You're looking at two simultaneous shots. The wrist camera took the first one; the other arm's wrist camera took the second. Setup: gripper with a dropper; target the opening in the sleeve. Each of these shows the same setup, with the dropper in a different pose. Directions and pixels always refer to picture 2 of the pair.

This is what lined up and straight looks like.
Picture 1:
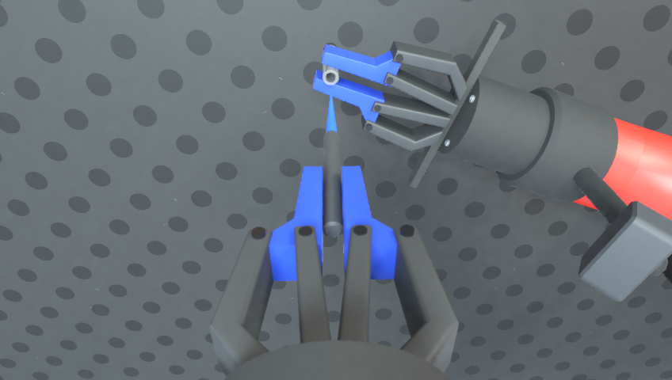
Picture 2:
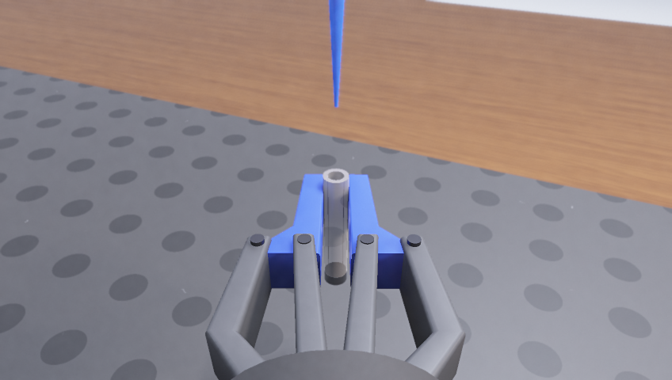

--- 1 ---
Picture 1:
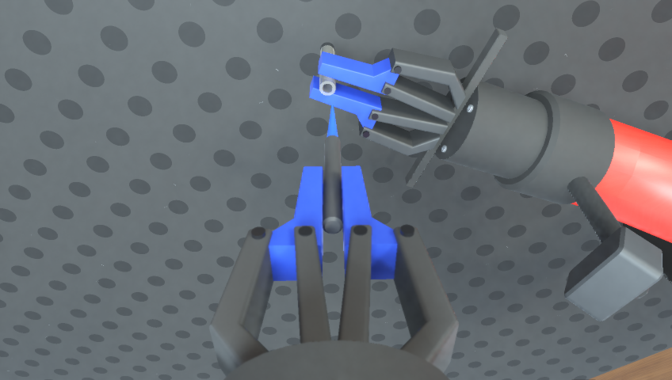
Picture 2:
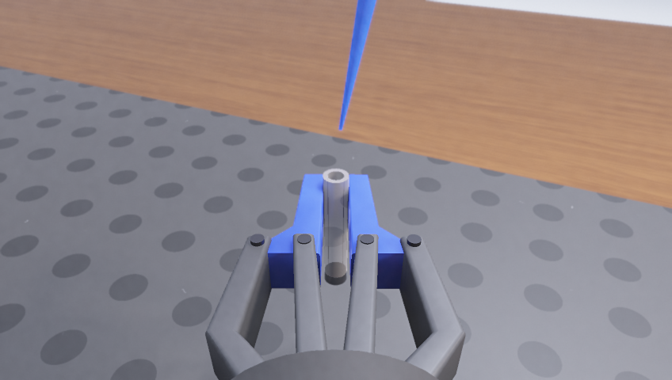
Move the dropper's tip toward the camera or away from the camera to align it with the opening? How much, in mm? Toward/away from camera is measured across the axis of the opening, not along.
Away, 2 mm
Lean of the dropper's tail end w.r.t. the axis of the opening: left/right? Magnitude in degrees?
Right, 10°

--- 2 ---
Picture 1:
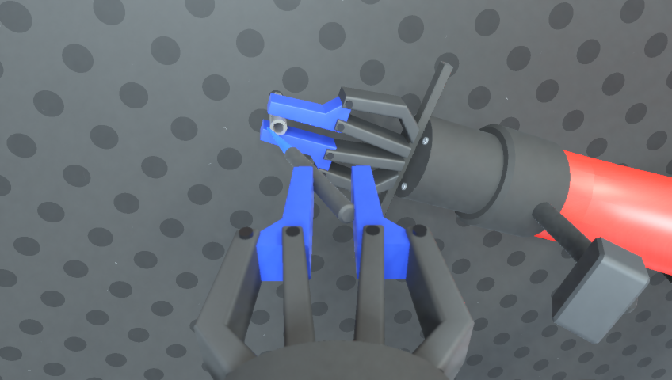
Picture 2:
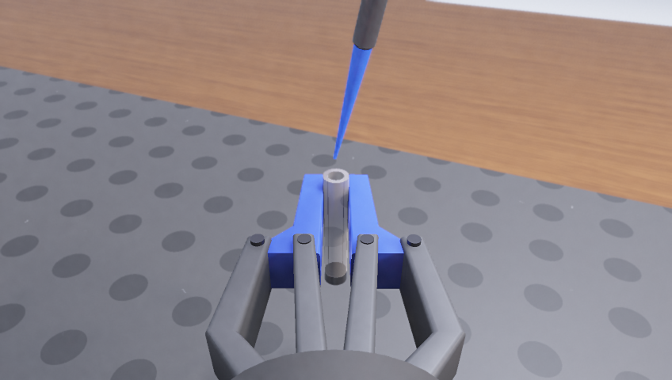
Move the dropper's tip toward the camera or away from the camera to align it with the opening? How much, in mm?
Toward, 6 mm
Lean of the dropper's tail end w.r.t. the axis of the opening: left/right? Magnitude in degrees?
Right, 11°

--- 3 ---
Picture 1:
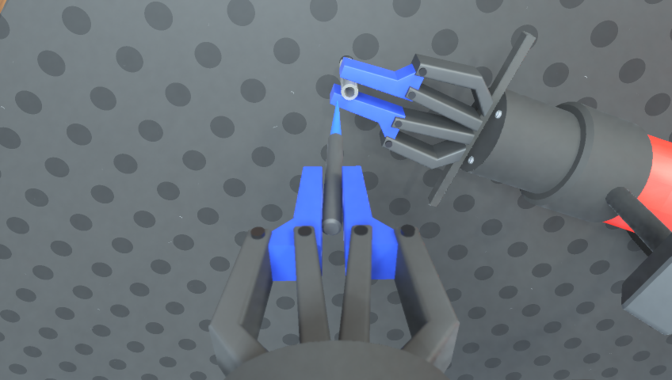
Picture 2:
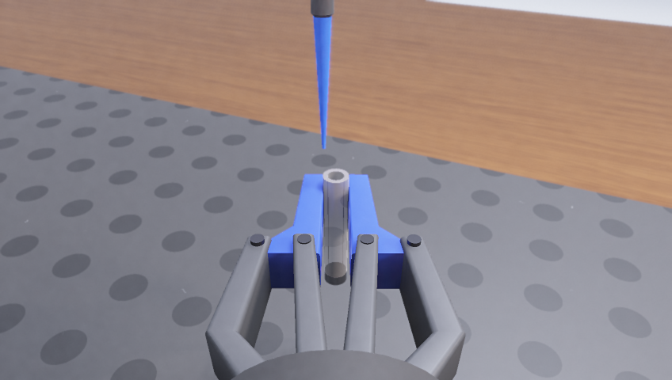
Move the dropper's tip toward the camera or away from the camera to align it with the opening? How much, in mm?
Toward, 6 mm
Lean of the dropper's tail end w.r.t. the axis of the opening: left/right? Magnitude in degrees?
0°

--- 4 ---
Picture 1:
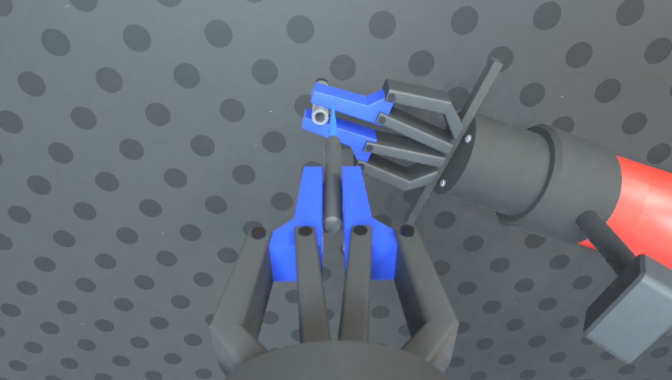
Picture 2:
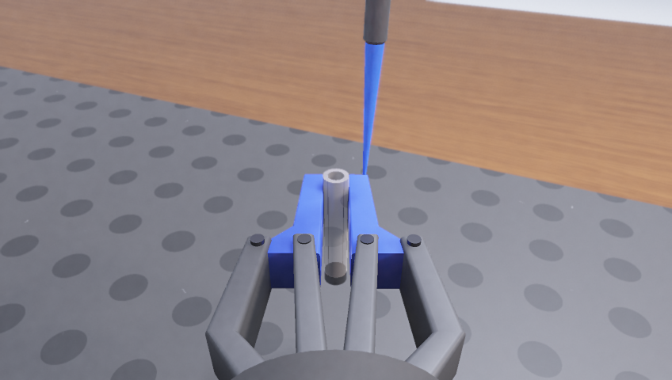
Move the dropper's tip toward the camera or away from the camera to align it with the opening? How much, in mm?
Away, 4 mm
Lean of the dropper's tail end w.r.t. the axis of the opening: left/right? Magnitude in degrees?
Right, 2°
